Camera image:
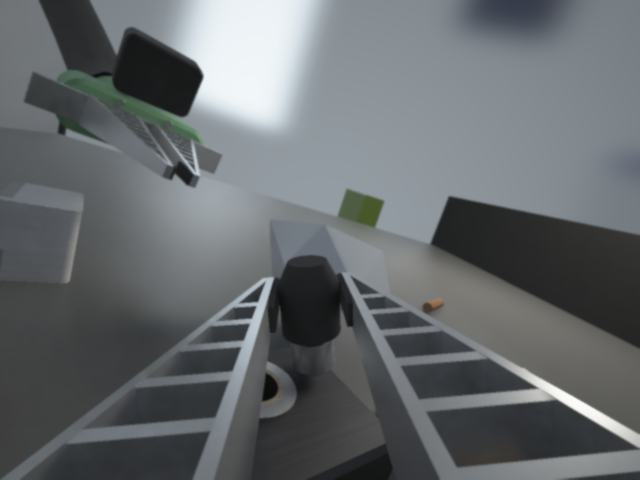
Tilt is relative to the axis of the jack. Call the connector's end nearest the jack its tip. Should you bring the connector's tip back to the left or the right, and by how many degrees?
The left, 20°

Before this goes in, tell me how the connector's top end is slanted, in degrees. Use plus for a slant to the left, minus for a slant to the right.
+20°

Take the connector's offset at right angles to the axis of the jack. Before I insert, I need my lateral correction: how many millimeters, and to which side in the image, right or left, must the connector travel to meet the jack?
16.1 mm, left

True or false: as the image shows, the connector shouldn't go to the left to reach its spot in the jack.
False

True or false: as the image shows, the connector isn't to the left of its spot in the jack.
True

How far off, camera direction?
15.8 mm too far from the camera.

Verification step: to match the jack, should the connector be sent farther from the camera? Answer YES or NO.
NO

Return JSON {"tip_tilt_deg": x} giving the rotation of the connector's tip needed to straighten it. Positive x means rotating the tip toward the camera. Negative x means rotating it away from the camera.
{"tip_tilt_deg": 5}

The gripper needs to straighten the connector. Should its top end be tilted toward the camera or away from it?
away

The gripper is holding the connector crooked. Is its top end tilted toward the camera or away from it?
toward
